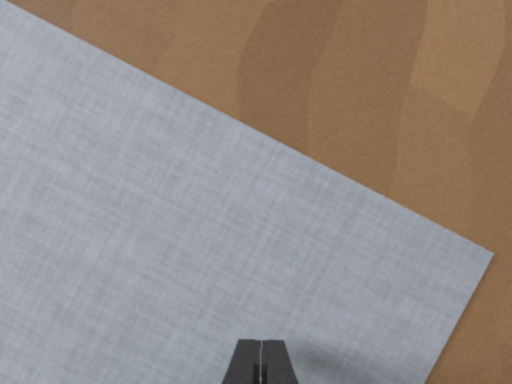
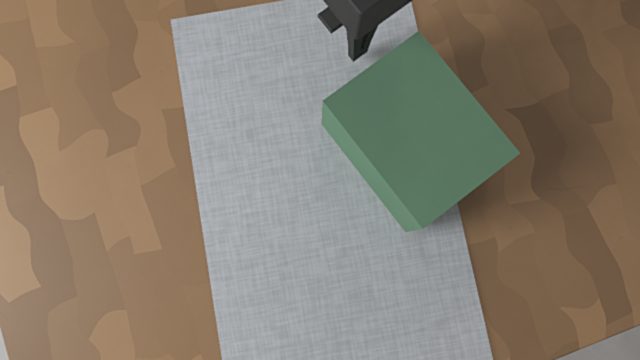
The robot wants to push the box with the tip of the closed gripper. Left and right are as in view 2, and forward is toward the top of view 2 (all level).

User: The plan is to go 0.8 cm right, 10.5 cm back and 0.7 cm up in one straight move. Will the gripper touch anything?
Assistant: Yes
